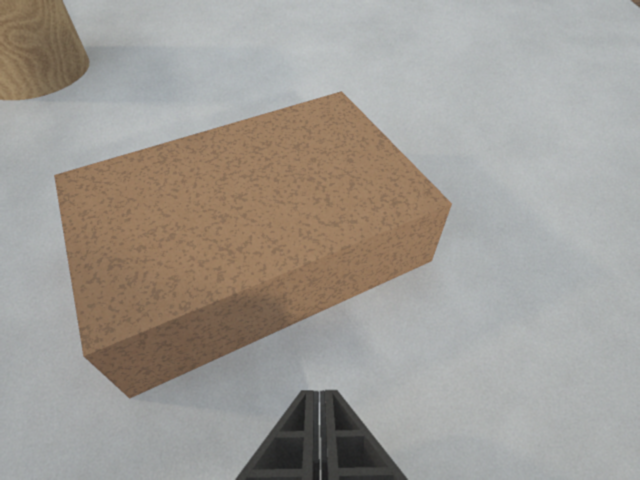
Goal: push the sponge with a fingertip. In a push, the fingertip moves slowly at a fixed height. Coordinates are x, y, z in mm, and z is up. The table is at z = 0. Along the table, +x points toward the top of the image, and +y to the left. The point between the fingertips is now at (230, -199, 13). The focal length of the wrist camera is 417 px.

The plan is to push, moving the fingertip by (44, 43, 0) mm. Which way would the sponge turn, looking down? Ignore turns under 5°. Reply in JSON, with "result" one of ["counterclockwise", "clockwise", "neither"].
{"result": "clockwise"}

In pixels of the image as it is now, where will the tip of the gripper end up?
(182, 272)

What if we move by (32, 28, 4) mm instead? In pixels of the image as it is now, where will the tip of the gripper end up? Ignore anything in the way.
(222, 298)
